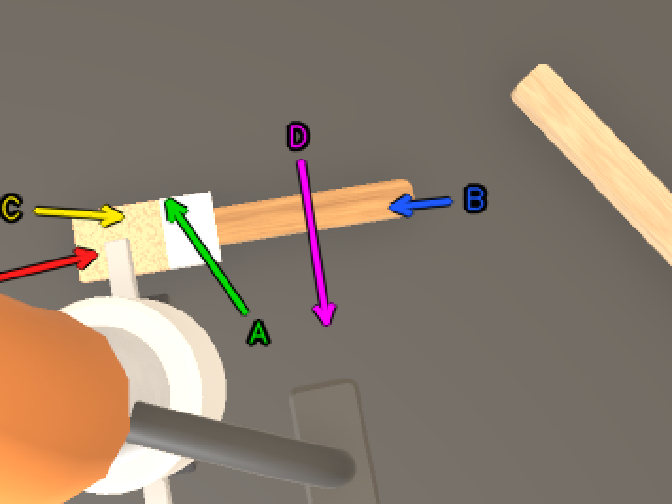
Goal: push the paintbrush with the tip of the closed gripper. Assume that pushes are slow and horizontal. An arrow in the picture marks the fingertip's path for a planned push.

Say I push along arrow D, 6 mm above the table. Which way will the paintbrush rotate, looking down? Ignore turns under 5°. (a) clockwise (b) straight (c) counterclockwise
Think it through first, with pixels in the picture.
The push goes from (301, 162) to (326, 322).
In the picture, it goes mostly down.
The center of mass is at (221, 226).
The push's line passes right of the center of mass.
Pushing down, right of the center of mass, turns it clockwise.
Answer: a
